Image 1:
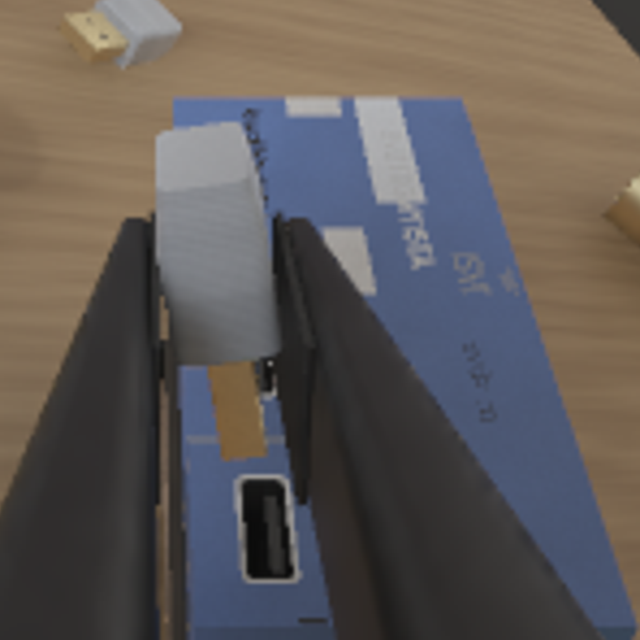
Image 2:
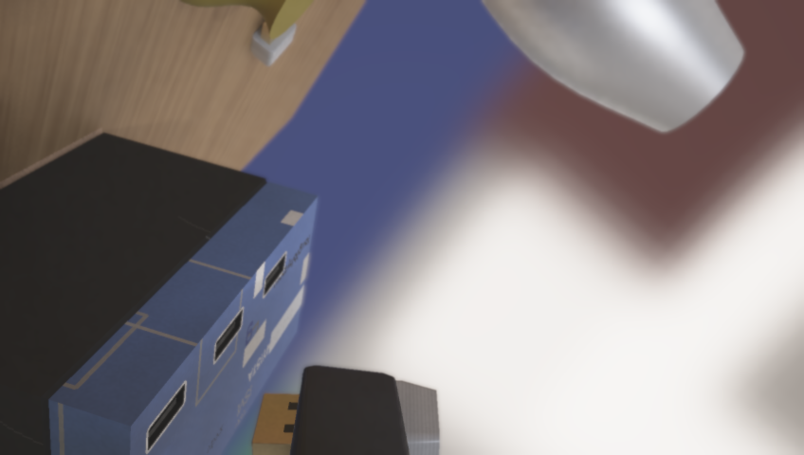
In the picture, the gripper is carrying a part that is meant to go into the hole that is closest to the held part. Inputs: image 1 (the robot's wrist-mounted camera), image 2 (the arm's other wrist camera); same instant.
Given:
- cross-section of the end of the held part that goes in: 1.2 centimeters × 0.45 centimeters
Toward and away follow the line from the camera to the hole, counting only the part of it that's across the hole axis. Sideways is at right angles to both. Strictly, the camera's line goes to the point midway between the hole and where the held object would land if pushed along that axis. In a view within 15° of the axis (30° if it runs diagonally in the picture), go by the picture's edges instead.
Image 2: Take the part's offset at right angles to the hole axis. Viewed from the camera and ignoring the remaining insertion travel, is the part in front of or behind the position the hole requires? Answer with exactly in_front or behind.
in_front
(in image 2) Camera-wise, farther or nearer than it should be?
Nearer
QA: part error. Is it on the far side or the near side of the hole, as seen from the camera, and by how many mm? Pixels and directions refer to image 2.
Near side, 1.9 mm
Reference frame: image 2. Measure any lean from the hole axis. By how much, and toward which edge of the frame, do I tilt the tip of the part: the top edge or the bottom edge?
16° toward the top edge
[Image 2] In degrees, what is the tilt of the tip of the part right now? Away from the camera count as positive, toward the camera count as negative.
-2°
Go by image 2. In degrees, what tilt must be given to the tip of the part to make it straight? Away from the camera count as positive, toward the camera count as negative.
+2°
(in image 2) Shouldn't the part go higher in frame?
No
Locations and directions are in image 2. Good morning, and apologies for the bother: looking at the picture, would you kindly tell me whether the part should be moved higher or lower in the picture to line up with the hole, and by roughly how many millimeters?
Lower, by 2.9 mm
